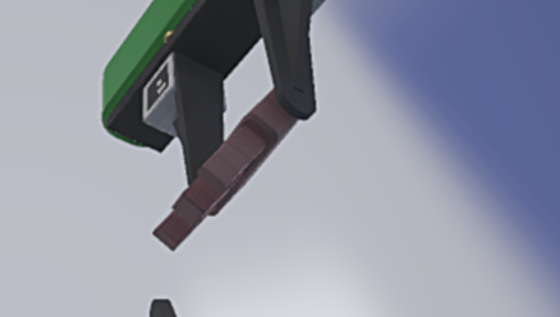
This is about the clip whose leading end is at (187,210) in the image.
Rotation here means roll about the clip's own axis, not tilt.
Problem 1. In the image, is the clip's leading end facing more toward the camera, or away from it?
Toward

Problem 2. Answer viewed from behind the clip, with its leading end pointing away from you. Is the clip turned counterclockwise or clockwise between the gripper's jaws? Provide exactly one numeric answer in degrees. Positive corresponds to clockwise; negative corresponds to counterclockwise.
5.2
